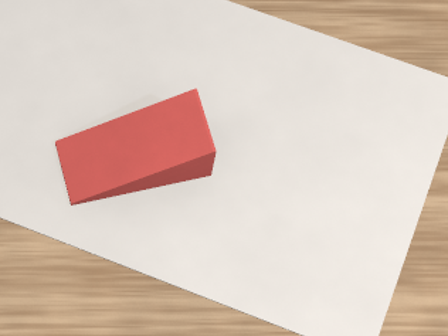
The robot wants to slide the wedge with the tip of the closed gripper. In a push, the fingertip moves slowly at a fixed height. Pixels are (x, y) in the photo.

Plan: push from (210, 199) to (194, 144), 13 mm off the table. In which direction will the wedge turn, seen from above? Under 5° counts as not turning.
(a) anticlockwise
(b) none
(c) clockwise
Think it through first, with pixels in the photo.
In the photo, it goes mostly up.
The center of mass is at (153, 146).
The push's line passes right of the center of mass.
Pushing up, right of the center of mass, turns it counterclockwise.
Answer: a
